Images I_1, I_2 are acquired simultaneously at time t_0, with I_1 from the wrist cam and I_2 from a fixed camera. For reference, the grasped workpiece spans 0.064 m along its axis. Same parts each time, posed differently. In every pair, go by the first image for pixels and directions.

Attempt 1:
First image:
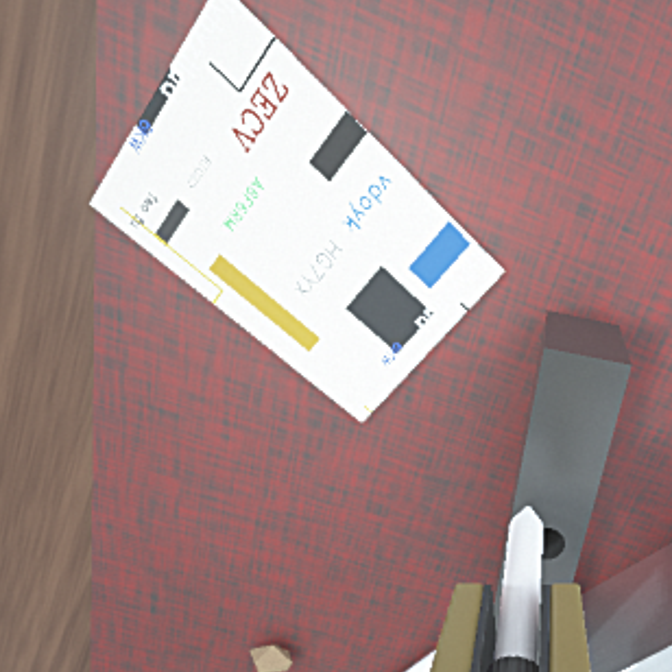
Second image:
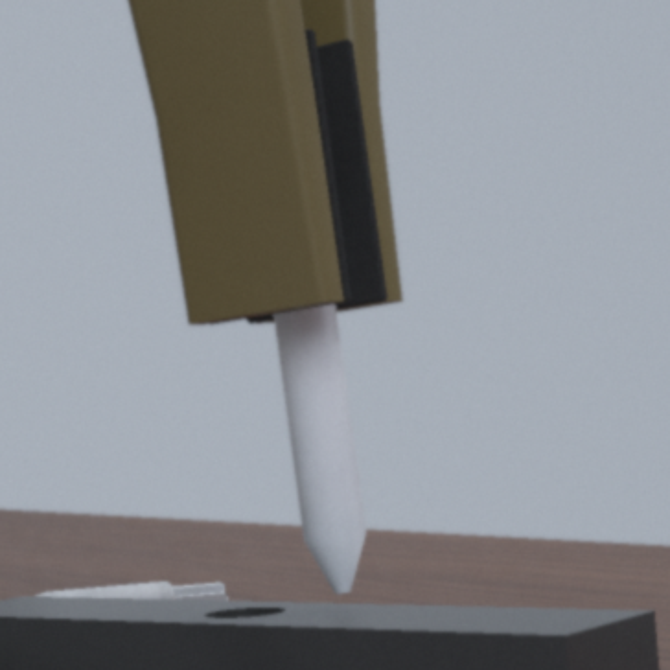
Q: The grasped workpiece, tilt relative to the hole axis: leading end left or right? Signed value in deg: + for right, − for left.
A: 0
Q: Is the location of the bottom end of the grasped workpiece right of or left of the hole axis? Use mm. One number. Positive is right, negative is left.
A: -5.7
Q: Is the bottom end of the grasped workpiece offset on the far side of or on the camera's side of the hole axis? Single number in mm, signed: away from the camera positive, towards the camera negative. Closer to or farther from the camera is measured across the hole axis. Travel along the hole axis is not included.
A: -13.0
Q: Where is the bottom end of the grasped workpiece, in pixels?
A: (527, 509)

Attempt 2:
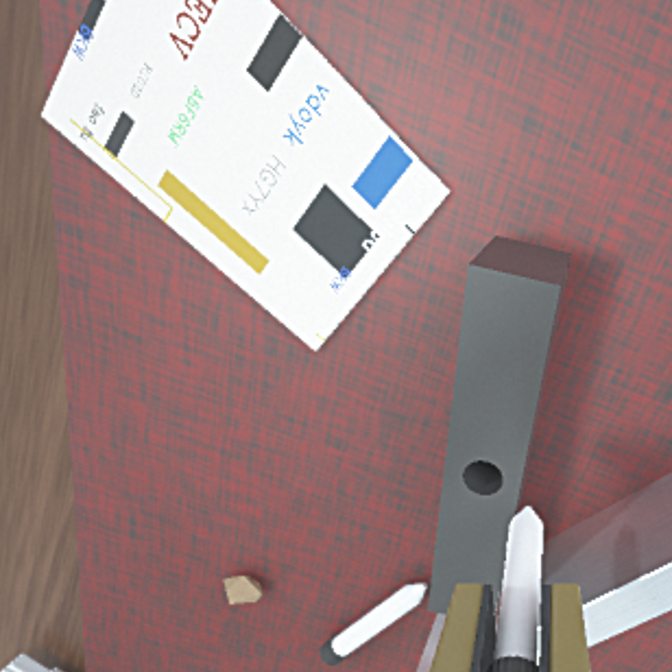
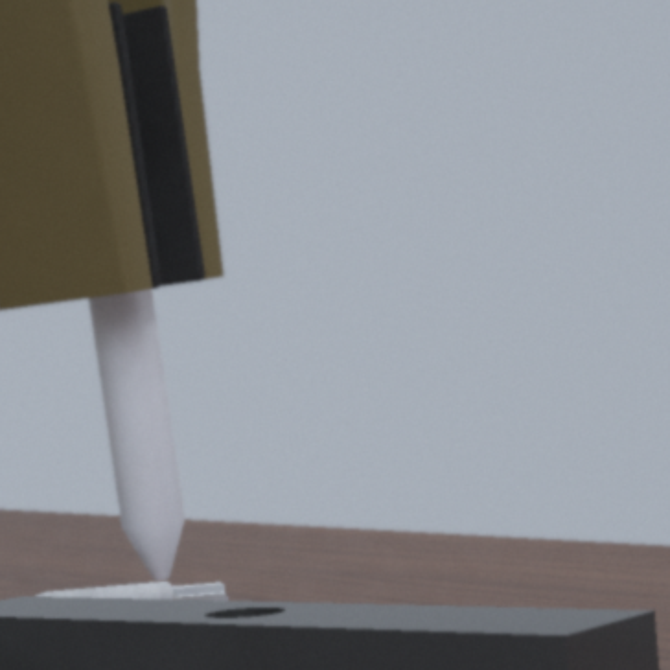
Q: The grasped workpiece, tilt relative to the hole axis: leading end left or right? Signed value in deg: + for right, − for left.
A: -5
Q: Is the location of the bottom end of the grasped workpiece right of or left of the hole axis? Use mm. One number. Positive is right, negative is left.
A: 14.6
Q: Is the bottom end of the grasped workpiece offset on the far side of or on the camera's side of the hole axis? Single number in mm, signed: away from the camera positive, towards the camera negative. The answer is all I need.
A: 1.2
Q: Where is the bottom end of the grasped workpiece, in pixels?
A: (527, 509)

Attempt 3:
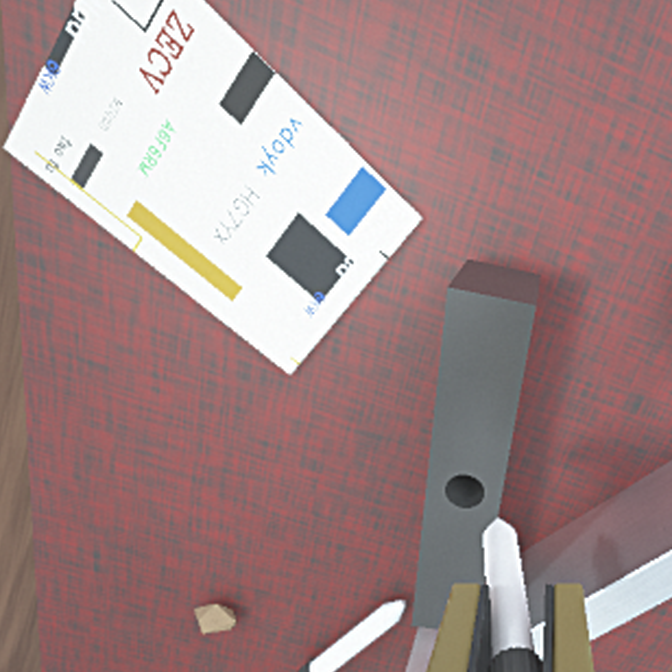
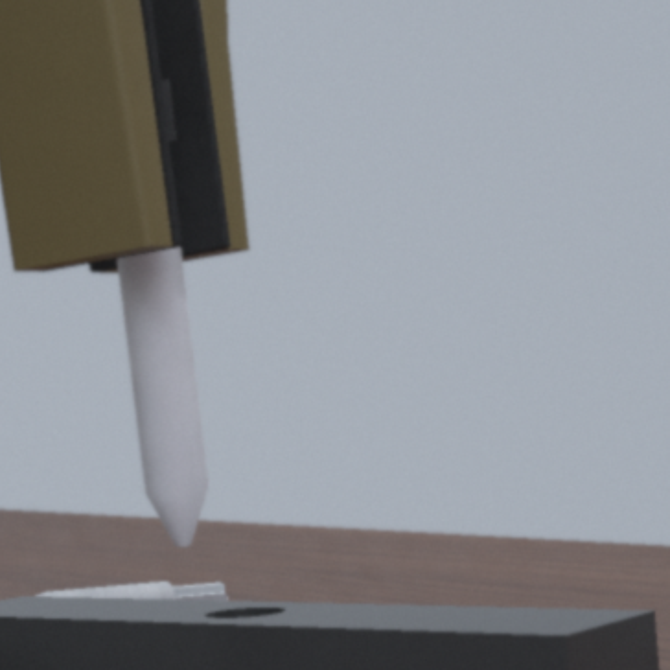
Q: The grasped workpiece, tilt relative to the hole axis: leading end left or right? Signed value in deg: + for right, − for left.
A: -8
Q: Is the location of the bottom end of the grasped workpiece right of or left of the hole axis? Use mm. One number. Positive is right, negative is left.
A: 11.1
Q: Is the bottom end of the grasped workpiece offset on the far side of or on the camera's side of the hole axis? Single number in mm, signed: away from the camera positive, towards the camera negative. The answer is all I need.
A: 0.6
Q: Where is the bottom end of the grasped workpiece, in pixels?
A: (497, 521)
